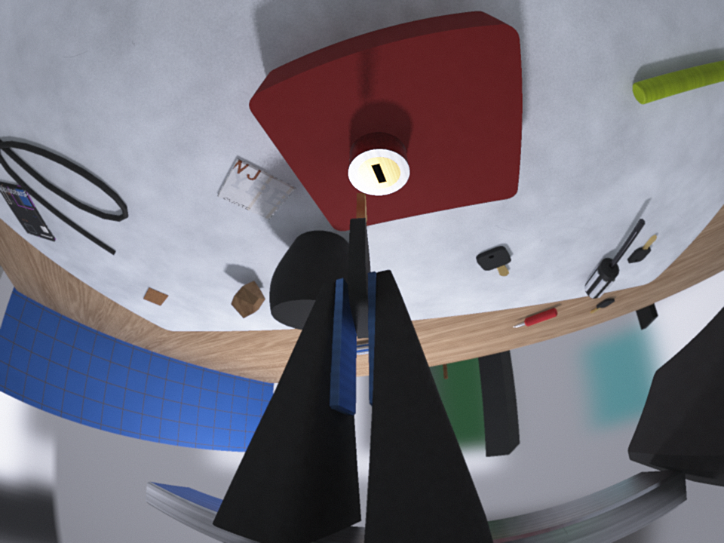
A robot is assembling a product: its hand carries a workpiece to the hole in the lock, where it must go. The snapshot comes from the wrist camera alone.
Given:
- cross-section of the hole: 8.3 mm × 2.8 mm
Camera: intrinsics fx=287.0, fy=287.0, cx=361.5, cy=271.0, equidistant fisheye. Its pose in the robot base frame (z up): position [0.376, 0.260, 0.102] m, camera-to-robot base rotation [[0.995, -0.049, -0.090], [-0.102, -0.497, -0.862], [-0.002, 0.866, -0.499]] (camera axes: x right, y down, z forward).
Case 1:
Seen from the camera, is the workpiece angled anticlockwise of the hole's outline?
No

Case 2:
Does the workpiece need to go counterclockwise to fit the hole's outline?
Yes

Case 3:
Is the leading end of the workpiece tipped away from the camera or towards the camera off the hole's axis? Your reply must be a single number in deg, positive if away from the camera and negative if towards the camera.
8

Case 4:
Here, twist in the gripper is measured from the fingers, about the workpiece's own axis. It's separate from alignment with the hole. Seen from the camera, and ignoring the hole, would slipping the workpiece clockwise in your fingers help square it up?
No

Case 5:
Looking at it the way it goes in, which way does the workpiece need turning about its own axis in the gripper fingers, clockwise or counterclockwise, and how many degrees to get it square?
15° counterclockwise

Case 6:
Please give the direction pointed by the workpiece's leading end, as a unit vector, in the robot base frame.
[-0.02, -0.15, -0.99]

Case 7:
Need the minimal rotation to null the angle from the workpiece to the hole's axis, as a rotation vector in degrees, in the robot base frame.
[8, -1, 0]

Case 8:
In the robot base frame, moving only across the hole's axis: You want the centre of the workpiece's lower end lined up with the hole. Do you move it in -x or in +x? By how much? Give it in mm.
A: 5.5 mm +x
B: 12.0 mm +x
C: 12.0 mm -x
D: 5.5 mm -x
A

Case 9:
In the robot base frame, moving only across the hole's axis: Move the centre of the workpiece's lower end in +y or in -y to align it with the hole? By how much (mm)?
0.6 mm +y

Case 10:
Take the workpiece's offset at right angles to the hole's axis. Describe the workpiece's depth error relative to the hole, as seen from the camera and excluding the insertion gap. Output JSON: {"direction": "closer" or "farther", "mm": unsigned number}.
{"direction": "farther", "mm": 1.0}

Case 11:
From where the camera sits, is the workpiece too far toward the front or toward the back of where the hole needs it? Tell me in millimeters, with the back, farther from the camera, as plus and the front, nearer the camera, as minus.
+1.0 mm

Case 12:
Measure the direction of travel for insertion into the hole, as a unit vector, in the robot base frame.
[0.00, 0.00, -1.00]
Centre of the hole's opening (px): (379, 173)
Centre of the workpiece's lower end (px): (361, 197)
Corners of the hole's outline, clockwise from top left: (370, 165), (379, 163), (387, 181), (378, 183)
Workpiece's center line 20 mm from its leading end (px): (361, 245)
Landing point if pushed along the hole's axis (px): (362, 176)
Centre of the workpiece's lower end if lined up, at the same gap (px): (380, 194)
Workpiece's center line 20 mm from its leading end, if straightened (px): (361, 253)
